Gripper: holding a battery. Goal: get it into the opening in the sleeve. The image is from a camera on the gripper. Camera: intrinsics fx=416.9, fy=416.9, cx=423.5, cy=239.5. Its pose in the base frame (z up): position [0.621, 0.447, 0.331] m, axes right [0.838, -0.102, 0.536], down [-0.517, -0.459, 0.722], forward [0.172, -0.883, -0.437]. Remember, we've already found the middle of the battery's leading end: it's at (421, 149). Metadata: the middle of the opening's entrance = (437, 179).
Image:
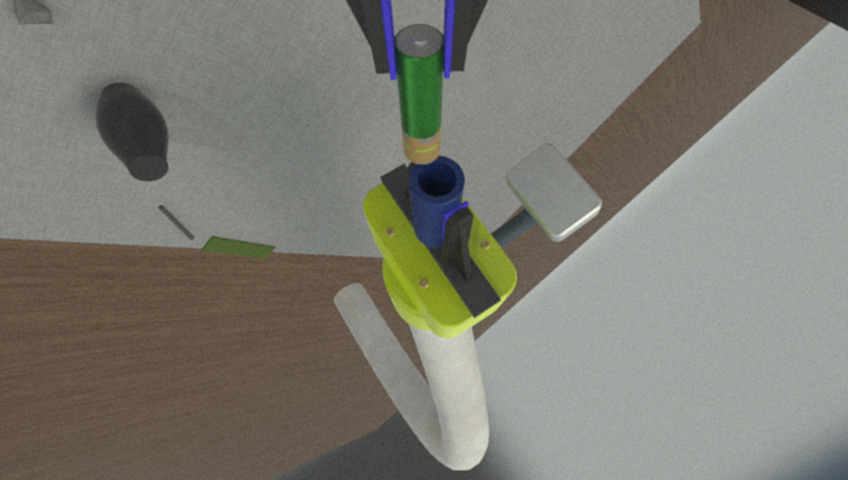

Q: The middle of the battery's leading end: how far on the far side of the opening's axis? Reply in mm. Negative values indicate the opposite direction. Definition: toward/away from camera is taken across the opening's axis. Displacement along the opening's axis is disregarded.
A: 12.4

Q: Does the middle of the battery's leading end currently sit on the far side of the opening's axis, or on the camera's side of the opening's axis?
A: Far side

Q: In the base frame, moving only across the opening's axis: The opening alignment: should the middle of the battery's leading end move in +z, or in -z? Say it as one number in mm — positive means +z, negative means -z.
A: 13.4

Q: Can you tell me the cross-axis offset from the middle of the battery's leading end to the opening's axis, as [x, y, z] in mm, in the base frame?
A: [-1.9, -2.3, 13.4]

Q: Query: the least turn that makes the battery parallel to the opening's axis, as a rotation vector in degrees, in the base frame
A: [4, 0, 3]

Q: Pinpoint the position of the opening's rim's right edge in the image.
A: (456, 179)

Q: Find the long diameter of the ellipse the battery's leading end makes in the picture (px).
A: 37

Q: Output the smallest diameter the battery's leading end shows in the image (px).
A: 30

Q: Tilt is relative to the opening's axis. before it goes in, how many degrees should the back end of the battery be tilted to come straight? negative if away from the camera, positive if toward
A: +5°

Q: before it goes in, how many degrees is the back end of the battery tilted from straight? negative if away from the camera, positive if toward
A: -5°

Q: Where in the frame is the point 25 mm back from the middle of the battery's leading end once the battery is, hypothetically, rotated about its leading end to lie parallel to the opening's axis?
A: (420, 109)

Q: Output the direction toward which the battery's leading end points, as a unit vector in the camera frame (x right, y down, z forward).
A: [0.01, 0.41, 0.91]

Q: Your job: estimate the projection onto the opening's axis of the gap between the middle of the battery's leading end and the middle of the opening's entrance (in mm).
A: 1.1

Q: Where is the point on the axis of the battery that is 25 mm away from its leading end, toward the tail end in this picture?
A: (420, 103)

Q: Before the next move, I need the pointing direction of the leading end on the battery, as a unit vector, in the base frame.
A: [-0.05, -0.99, -0.09]
